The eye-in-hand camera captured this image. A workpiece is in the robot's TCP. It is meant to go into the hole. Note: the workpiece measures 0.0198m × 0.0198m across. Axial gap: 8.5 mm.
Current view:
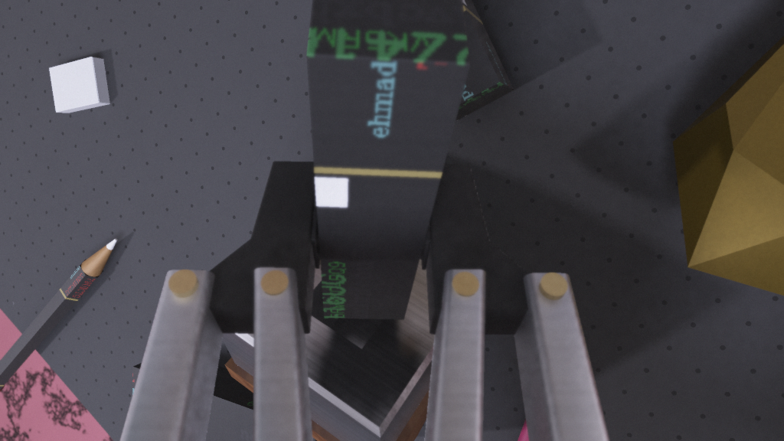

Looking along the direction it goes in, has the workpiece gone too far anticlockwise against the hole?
Yes
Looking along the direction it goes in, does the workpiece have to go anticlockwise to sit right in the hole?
No
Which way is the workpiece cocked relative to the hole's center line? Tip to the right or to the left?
left
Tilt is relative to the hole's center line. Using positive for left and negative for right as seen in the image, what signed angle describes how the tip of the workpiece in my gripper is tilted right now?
2°
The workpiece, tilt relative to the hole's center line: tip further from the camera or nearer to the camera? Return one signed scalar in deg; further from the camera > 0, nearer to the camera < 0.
+4
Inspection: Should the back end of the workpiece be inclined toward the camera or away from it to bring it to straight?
The back end should be inclined 4° away from the camera.
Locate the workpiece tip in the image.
x=364, y=282
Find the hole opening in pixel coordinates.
x=352, y=298
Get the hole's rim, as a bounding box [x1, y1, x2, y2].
[298, 253, 405, 349]
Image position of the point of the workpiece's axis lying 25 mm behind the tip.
x=369, y=233
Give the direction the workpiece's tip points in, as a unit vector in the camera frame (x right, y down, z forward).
[-0.08, 0.53, 0.85]
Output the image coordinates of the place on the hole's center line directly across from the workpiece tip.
x=352, y=283
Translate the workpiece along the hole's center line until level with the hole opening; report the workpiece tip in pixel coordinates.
x=365, y=298
